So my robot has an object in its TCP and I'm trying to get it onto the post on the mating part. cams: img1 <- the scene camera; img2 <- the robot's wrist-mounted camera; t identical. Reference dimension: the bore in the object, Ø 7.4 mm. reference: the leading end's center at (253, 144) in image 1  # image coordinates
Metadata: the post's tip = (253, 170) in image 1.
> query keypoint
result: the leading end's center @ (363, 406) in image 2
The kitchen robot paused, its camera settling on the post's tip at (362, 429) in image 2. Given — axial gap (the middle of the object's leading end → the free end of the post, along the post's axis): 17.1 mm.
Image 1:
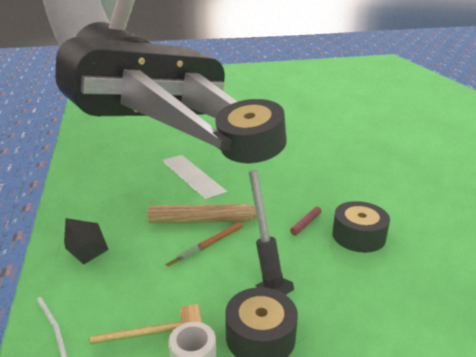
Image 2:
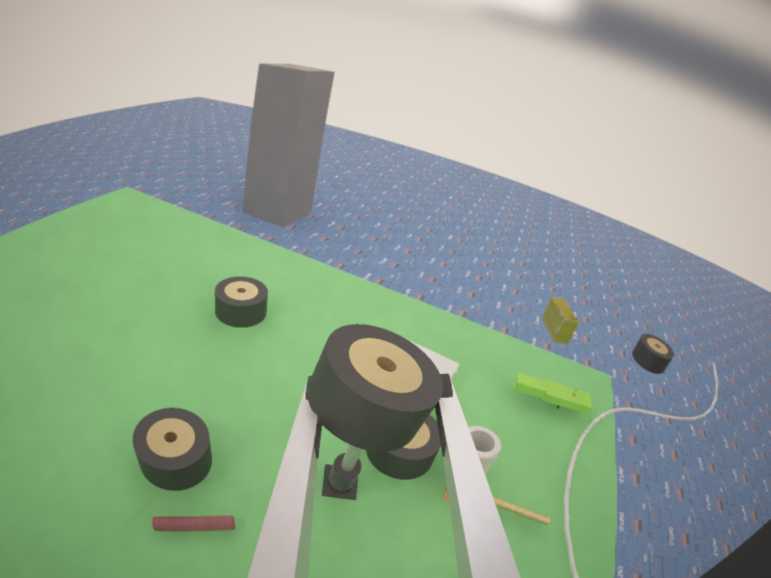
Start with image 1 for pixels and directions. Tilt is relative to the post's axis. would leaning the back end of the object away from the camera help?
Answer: yes
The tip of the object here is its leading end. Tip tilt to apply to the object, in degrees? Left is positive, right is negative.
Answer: -2.0°
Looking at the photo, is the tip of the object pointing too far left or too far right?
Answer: It's pointing too far left.
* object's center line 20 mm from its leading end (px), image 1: (249, 117)
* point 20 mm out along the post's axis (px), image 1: (247, 140)
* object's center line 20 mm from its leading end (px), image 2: (385, 366)
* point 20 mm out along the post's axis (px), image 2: (371, 408)
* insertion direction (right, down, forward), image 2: [-0.20, 0.64, 0.75]
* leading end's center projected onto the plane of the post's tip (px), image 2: (356, 424)
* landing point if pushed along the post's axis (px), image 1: (258, 170)
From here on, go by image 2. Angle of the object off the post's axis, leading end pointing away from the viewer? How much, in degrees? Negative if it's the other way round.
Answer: -23.1
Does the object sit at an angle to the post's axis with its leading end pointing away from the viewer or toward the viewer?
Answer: toward
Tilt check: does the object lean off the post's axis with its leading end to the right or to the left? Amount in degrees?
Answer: left, 6.0°
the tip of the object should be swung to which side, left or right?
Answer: right
